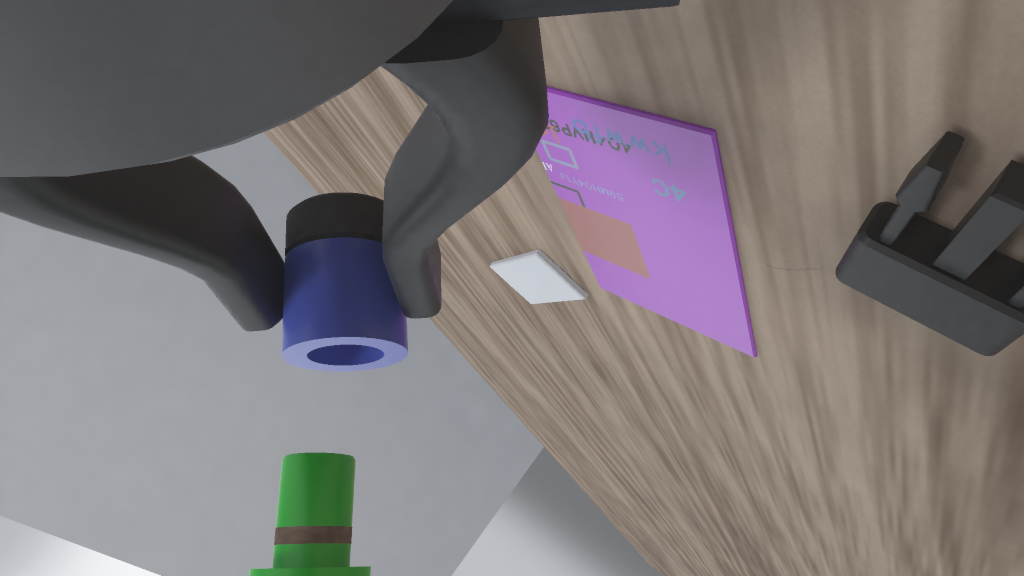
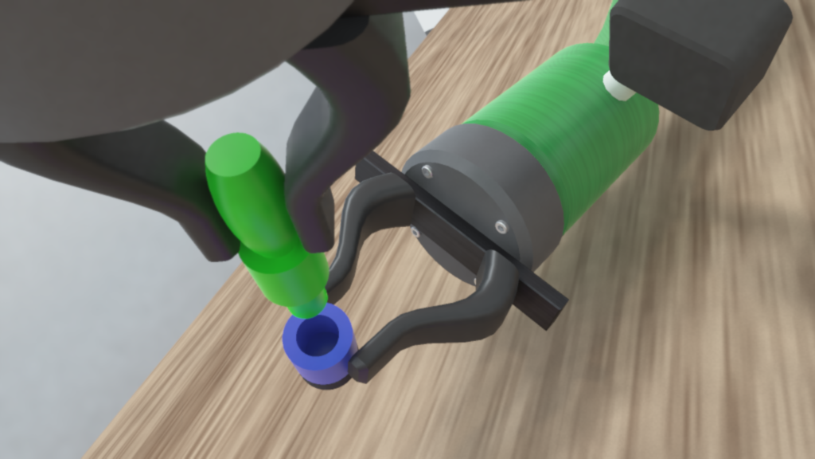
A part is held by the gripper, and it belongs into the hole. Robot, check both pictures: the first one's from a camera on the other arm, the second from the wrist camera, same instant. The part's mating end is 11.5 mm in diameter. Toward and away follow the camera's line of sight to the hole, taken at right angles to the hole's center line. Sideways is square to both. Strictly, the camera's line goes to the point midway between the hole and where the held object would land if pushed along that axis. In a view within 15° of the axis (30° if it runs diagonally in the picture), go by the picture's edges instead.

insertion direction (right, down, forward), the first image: [-0.08, -0.93, 0.35]
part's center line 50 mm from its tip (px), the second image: (257, 202)
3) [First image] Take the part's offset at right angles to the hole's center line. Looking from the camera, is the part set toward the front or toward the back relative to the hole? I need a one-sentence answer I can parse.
It is set toward the front.
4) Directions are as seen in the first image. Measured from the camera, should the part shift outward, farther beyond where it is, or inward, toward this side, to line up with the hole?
Outward
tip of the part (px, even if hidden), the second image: (307, 300)
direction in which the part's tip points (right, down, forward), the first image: [-0.02, -0.94, 0.35]
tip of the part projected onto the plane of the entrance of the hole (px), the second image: (316, 320)
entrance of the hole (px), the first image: (346, 355)
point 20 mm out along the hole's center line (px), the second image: (306, 312)
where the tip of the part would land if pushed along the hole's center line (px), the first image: (321, 352)
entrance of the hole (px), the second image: (317, 335)
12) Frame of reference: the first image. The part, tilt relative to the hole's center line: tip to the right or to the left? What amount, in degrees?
right, 3 degrees
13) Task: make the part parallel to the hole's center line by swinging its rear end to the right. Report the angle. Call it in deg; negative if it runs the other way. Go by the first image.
3
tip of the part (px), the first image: (319, 457)
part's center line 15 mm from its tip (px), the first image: (312, 556)
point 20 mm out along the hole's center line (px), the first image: (345, 473)
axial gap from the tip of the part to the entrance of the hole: 17.5 mm
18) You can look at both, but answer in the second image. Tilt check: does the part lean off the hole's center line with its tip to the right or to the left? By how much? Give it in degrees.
right, 1 degree
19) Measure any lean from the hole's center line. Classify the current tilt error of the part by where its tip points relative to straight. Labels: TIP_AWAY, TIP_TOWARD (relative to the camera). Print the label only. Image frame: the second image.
TIP_TOWARD
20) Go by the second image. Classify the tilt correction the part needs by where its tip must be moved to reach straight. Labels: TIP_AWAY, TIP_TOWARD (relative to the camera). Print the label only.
TIP_AWAY
